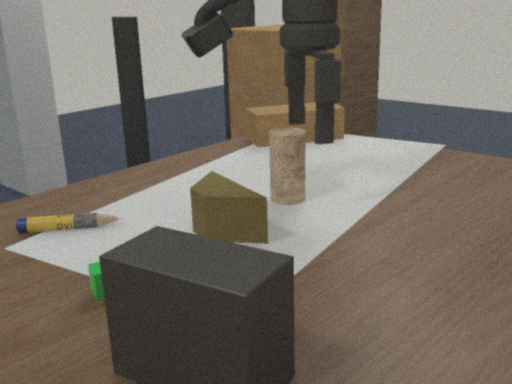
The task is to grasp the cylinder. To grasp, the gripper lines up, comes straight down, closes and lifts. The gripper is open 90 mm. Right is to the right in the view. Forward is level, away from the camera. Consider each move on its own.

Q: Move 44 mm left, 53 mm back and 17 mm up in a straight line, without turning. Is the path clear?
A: Yes.

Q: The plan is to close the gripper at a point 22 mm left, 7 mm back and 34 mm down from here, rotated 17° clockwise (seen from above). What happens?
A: It's held firmly, and lifts cleanly.

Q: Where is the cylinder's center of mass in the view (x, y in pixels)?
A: [287, 166]
